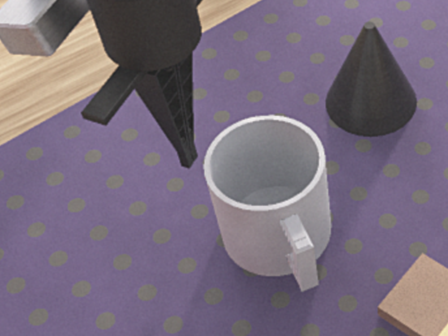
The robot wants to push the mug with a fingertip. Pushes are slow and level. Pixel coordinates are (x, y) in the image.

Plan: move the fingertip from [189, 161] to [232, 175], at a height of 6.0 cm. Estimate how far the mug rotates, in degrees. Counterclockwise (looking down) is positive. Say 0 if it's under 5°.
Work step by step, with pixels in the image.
In the image, it goes mostly right.
The center of mass is at [275, 208]. Projected to the push's height, it's at [271, 185].
The push's line passes through the center of mass.
Pushing right, through the center of mass, slides it with almost no turn.
Answer: 0
